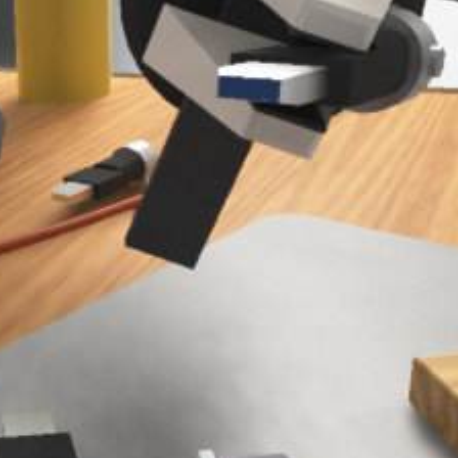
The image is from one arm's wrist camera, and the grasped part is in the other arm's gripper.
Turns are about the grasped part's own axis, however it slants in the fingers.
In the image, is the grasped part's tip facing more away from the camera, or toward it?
Toward
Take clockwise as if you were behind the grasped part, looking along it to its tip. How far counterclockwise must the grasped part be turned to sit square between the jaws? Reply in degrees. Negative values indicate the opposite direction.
21
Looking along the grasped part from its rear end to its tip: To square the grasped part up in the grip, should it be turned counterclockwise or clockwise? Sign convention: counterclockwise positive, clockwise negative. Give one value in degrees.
21
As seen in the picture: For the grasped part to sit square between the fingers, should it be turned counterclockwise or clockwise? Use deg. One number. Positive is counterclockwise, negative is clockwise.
-21
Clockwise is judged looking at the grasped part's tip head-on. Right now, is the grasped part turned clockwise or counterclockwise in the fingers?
Counterclockwise
